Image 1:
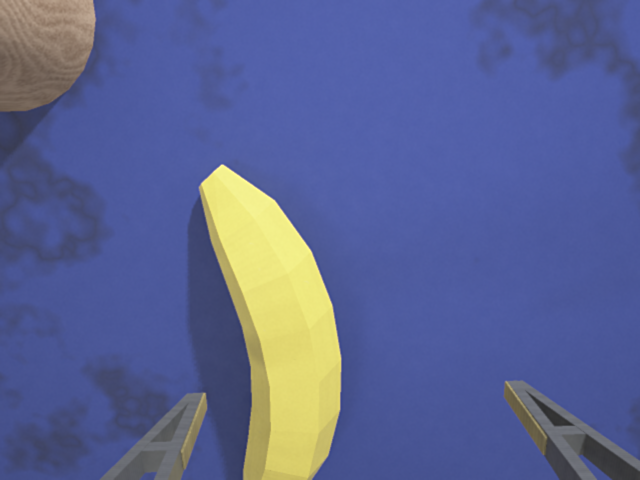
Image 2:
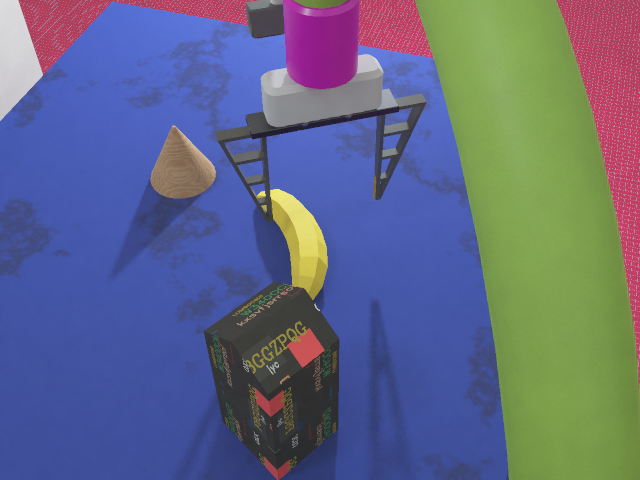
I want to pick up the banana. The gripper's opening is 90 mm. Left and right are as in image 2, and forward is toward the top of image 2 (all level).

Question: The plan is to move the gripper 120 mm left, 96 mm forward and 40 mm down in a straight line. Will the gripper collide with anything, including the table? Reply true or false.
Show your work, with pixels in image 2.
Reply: Path of the gripper's tip: [323, 208] to [201, 168]
Height above the table: 39 mm to -1 mm
After 114 mm, a finger hits the cone at [184, 186].
Answer: true
